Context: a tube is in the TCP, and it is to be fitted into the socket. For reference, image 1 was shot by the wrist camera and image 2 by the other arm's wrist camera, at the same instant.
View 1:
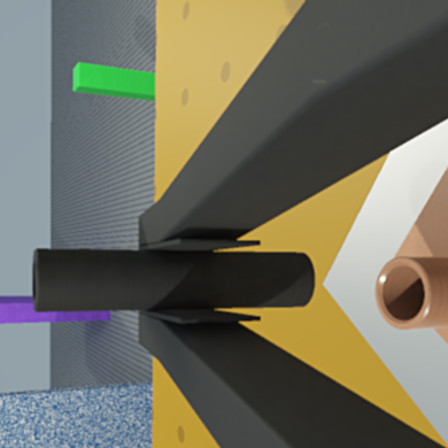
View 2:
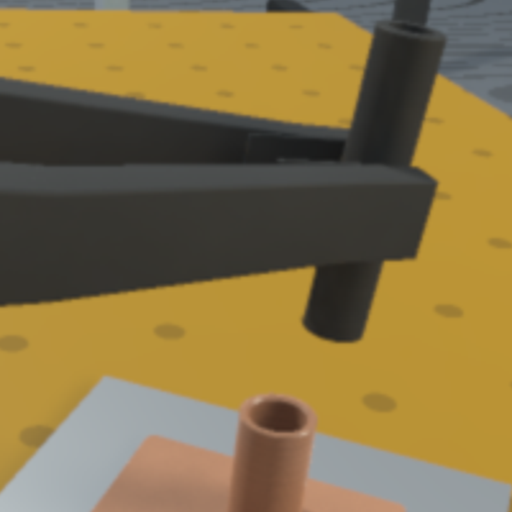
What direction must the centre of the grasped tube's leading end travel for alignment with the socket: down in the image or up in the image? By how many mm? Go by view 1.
Down, 4.1 mm
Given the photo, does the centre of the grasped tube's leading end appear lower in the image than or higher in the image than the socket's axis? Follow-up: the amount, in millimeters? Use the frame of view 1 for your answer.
Higher, 4.1 mm
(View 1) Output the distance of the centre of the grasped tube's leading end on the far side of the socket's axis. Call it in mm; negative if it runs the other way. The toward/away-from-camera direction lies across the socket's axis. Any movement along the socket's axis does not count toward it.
9.1
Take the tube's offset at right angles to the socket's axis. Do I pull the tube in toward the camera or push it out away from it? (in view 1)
Pull it in toward the camera, 9.1 mm.
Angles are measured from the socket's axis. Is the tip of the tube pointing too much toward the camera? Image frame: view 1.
Yes
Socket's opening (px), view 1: [400, 293]
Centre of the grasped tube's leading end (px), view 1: [300, 279]
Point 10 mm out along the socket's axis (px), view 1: [371, 293]
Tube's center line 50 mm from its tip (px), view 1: [121, 280]
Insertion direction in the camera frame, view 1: [0.93, 0.00, 0.38]
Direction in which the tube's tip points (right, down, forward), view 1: [0.96, 0.00, 0.30]
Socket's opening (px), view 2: [278, 414]
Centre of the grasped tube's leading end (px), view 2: [332, 328]
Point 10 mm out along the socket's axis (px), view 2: [283, 381]
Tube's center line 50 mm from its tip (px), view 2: [385, 127]
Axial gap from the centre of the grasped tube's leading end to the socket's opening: 26.4 mm
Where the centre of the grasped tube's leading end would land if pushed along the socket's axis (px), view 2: [317, 418]
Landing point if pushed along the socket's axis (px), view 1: [376, 279]
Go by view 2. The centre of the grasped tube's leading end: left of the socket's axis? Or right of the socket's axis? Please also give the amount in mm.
Right, 9.9 mm
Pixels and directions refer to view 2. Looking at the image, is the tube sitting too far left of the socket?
No
